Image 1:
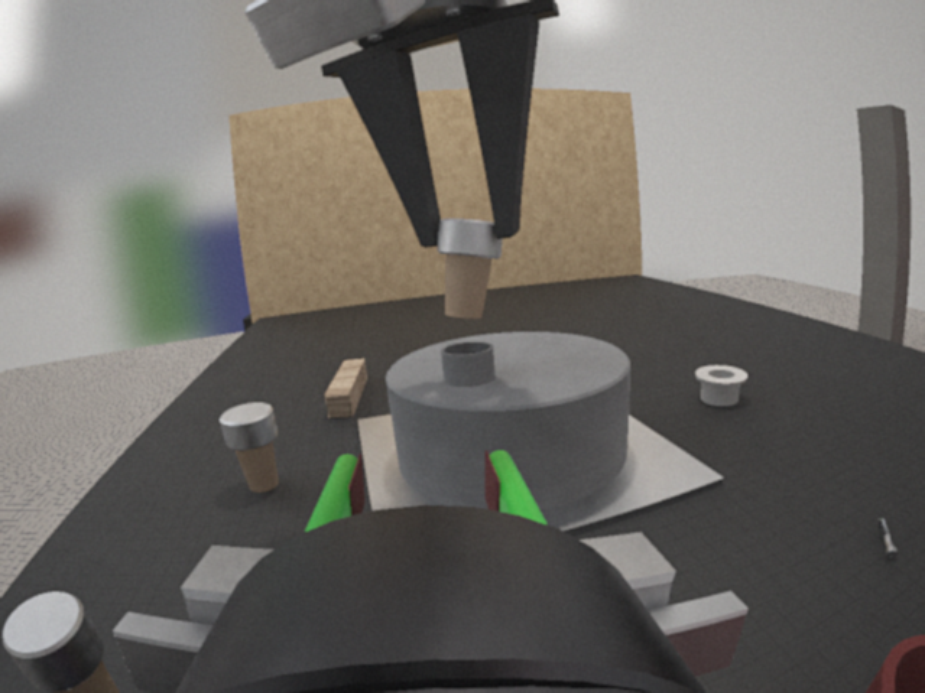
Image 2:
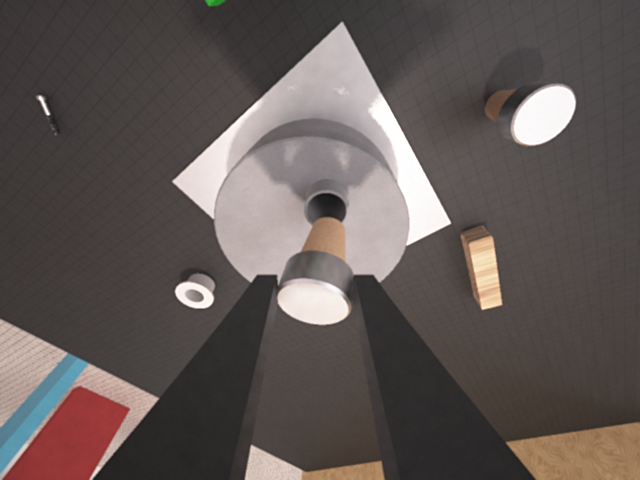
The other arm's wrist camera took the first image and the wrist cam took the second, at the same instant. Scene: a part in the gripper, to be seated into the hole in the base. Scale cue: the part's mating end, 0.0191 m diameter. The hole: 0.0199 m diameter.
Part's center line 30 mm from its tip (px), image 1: [469, 245]
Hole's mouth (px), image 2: [326, 211]
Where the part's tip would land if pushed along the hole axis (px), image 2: [329, 216]
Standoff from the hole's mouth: 13.5 mm
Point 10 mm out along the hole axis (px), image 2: [326, 221]
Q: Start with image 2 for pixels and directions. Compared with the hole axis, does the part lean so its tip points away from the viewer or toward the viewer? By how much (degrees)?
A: Toward, 8°
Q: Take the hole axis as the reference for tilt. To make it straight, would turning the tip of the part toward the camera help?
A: No
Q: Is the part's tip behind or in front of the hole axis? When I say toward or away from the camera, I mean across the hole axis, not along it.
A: Behind
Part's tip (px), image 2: [328, 230]
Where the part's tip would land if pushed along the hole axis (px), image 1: [466, 346]
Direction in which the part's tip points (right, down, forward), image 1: [-0.09, 0.98, 0.18]
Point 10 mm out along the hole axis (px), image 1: [464, 325]
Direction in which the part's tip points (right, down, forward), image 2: [0.17, -0.68, 0.72]
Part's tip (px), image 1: [463, 315]
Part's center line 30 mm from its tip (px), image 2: [317, 282]
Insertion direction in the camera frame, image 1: [0.09, 0.96, 0.26]
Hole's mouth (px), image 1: [466, 348]
